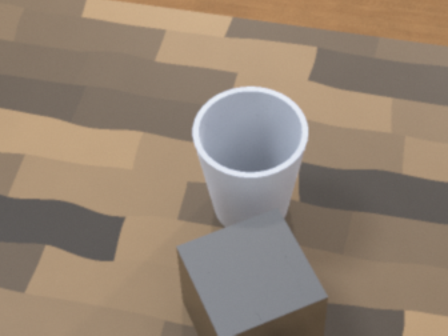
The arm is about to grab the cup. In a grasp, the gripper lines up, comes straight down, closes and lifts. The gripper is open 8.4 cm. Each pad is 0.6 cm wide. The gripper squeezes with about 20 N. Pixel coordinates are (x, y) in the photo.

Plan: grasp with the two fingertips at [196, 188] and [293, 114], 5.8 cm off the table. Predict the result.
It's held firmly, and lifts cleanly.
